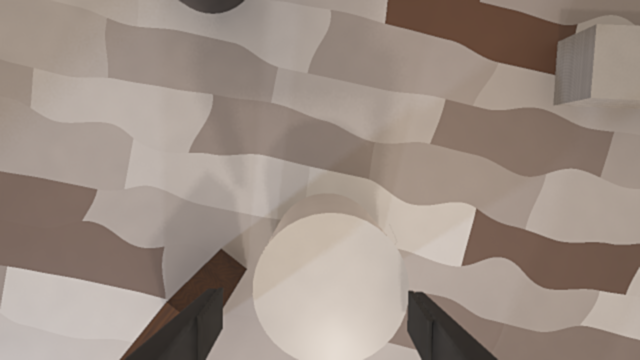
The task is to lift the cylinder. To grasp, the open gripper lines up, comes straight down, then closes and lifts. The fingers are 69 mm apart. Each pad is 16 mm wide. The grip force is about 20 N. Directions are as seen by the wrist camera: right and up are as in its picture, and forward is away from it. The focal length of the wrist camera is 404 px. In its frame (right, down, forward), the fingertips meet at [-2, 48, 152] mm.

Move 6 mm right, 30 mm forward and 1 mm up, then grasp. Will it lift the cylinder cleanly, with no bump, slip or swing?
Yes.

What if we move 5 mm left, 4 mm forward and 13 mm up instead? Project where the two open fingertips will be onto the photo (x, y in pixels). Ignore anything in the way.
[211, 270] and [391, 273]

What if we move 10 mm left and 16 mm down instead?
[196, 349] and [379, 352]

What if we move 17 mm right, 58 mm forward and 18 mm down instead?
[283, 306] and [415, 308]

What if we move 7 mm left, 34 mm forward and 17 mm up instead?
[226, 246] and [376, 249]
